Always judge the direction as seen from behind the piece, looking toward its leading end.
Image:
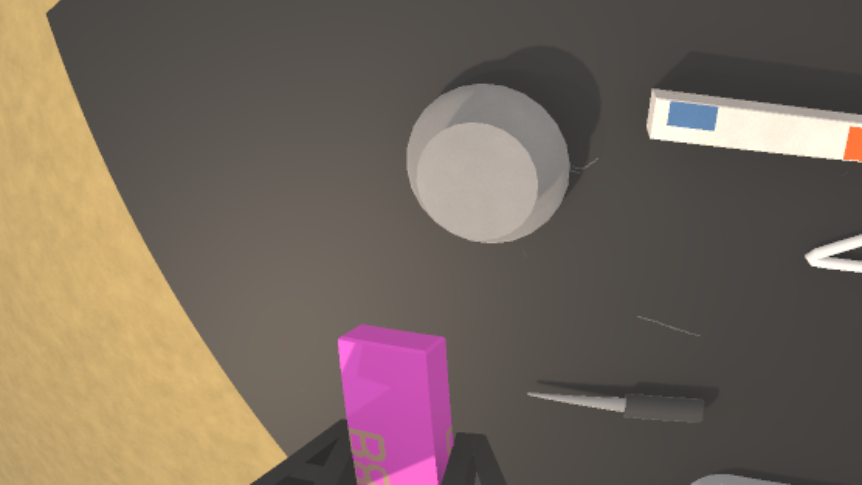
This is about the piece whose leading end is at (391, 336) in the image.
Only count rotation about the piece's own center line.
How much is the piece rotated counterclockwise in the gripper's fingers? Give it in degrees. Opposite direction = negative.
+10
